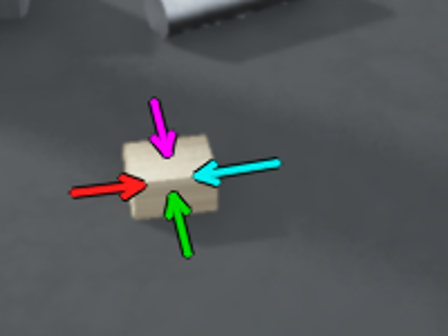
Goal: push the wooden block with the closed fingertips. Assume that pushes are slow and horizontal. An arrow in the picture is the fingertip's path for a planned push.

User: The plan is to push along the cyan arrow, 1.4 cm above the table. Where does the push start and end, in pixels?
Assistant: From (277, 163) to (197, 175)

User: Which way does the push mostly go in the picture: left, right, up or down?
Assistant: left

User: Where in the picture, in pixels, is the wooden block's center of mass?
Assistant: (170, 177)

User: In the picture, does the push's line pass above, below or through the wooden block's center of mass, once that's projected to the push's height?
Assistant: Below it

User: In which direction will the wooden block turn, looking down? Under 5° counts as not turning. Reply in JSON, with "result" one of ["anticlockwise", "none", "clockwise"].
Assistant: {"result": "clockwise"}
